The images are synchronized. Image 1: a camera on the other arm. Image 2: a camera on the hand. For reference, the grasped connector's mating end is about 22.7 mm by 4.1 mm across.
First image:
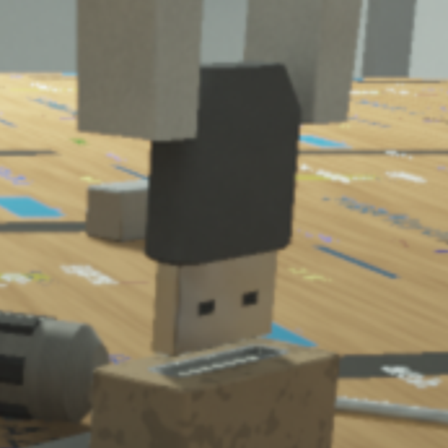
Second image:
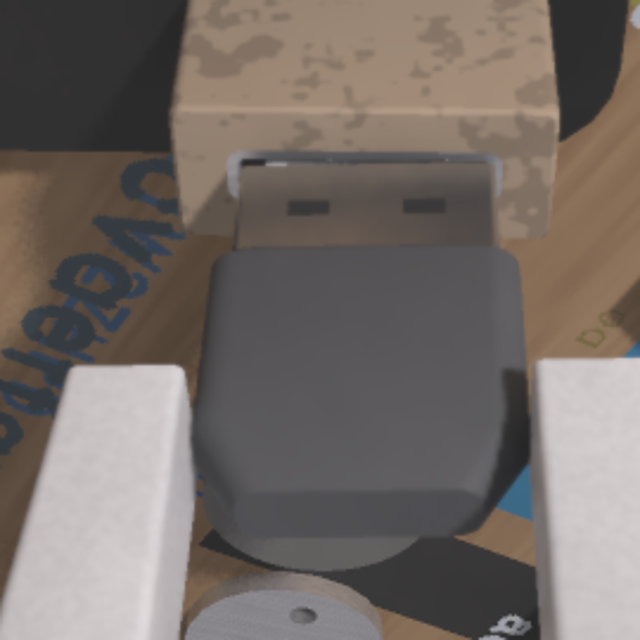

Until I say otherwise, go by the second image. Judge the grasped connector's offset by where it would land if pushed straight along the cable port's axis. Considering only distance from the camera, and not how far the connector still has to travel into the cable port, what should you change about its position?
Move it farther from the camera
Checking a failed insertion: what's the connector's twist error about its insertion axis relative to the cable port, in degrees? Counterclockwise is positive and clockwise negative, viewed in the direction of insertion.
2°
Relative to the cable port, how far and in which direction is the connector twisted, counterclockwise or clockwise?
It's twisted 2° counterclockwise.
